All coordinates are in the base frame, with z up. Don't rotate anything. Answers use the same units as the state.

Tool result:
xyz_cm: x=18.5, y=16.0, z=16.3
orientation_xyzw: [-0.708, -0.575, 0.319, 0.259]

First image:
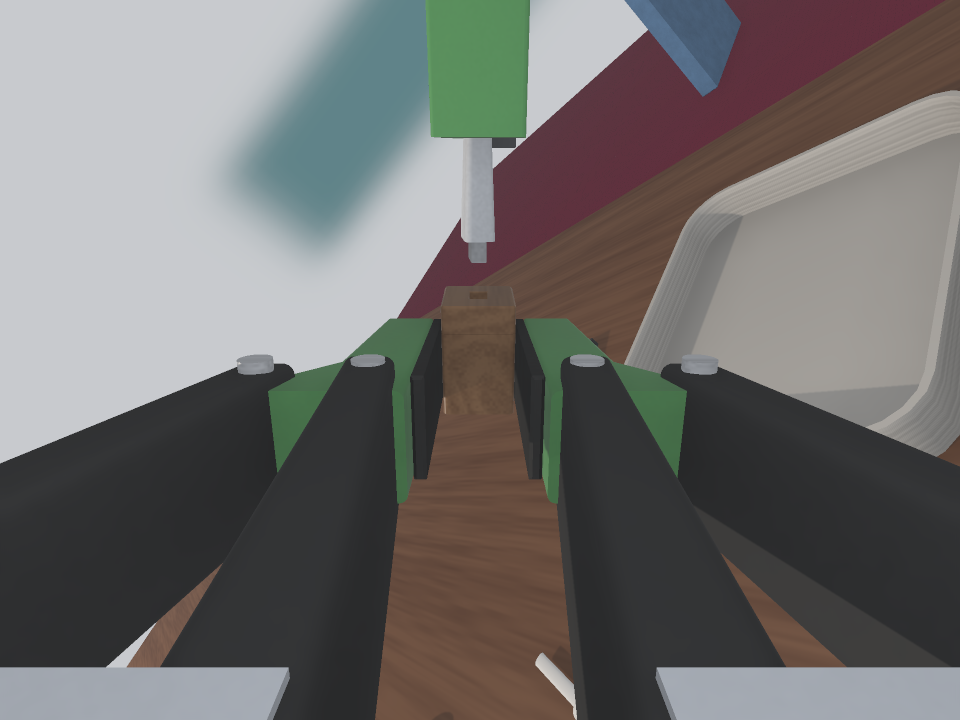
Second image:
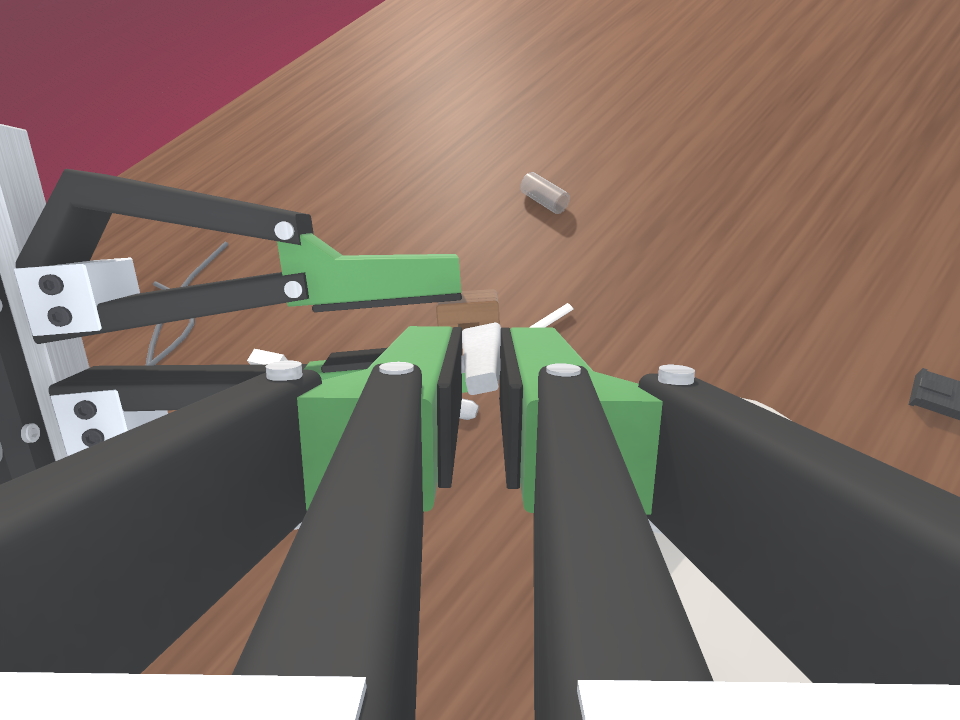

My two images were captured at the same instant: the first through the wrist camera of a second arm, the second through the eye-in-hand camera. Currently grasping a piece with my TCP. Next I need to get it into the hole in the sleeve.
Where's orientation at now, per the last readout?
[-0.708, -0.575, 0.319, 0.259]
